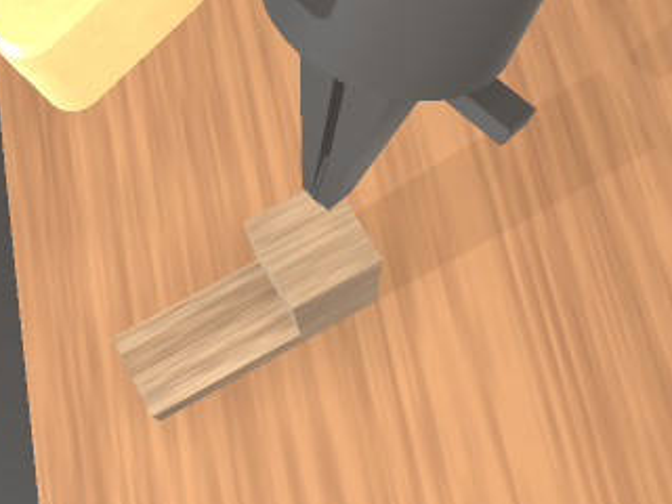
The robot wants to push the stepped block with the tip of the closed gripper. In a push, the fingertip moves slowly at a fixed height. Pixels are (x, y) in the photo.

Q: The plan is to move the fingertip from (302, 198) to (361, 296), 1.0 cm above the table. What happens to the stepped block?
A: It slides, and turns clockwise by about 40° (seen from above).
